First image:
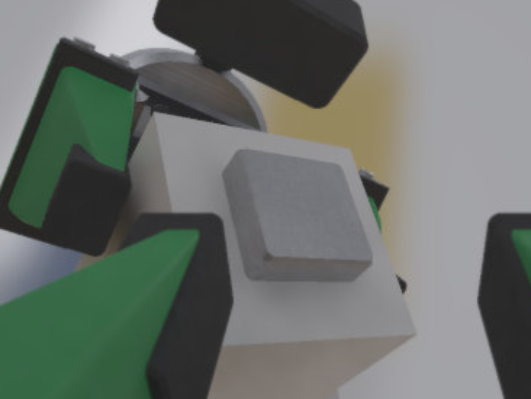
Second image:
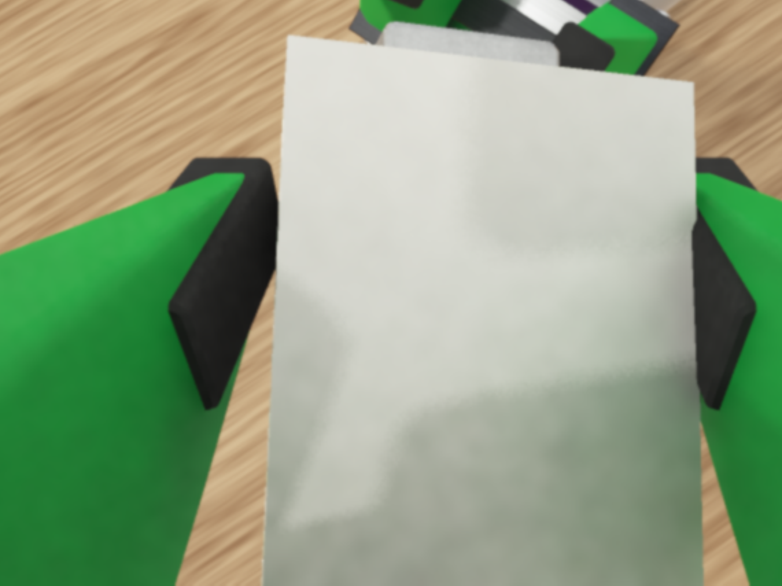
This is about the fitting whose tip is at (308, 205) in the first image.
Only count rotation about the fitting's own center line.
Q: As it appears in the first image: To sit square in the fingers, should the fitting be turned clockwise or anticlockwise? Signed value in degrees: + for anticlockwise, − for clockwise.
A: -18
